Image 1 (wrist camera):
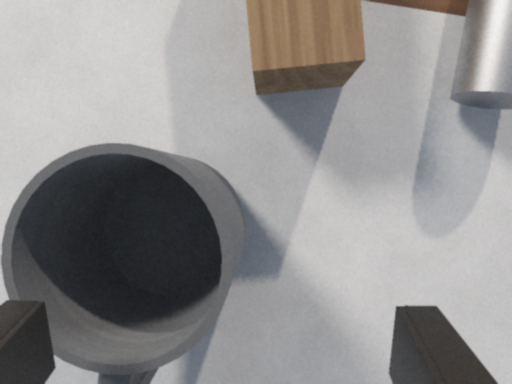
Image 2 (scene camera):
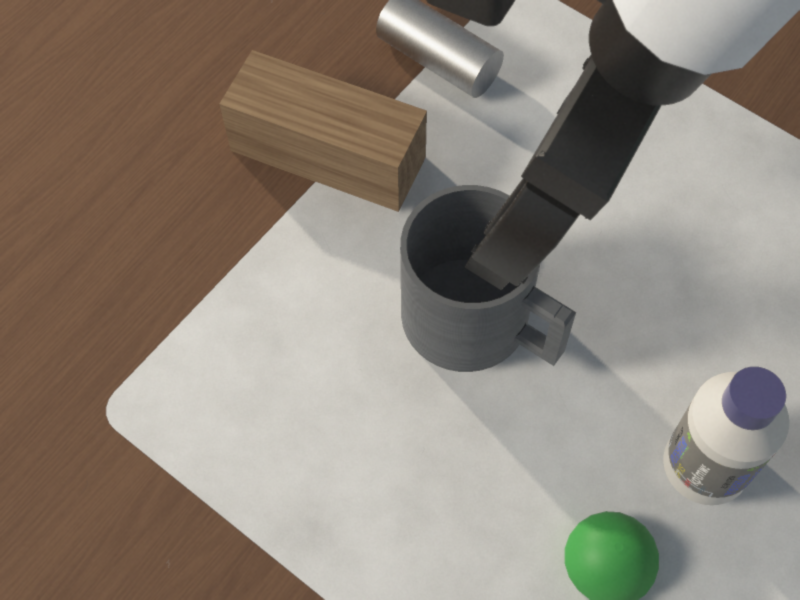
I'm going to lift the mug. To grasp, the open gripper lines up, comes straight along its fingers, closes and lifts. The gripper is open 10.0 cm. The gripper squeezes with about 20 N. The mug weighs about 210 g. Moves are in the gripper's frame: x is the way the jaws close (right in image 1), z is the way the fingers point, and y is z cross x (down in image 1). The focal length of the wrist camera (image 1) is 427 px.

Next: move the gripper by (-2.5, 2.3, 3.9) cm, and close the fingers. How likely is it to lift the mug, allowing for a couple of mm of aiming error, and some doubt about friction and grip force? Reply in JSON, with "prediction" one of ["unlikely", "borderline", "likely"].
{"prediction": "likely"}

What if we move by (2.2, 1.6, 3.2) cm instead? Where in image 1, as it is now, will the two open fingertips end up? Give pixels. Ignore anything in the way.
(156, 320) and (424, 324)

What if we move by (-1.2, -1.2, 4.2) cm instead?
(68, 240) and (331, 242)
